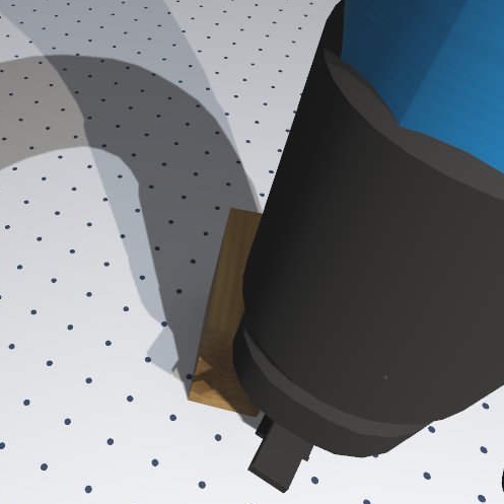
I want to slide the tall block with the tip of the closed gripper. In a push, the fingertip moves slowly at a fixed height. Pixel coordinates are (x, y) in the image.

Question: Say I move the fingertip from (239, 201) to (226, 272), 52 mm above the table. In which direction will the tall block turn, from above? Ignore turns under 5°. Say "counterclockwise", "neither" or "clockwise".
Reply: counterclockwise
